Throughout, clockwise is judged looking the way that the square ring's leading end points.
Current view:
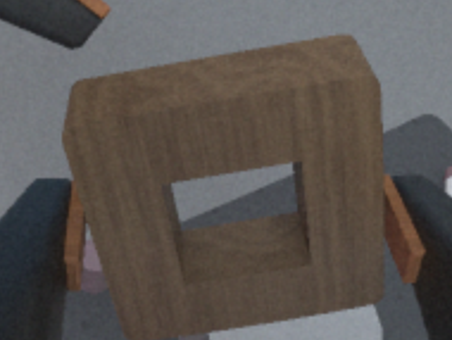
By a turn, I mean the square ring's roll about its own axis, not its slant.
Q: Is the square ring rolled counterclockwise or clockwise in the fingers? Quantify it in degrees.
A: 12° counterclockwise
